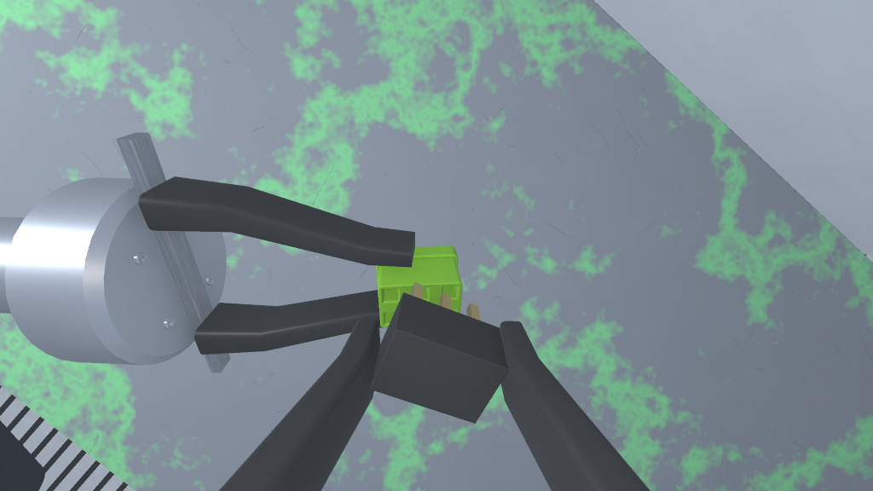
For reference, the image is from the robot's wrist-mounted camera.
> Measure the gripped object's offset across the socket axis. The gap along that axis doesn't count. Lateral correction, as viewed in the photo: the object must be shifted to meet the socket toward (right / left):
Left
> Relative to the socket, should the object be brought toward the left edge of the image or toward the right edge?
It should be brought toward the left edge.
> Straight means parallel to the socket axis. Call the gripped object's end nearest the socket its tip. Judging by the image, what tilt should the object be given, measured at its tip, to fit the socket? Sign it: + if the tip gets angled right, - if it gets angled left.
-6°
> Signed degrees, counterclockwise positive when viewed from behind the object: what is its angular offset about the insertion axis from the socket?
-22
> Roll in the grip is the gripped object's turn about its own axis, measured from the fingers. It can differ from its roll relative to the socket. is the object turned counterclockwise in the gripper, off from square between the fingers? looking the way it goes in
no
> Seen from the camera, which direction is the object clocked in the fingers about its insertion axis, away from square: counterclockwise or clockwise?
clockwise
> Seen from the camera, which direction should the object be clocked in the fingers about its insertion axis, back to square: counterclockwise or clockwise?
counterclockwise
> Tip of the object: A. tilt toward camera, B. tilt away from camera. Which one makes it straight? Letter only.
A
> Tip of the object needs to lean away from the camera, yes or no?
No
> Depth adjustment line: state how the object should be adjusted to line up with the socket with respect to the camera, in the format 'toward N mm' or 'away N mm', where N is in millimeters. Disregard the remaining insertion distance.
toward 0.8 mm
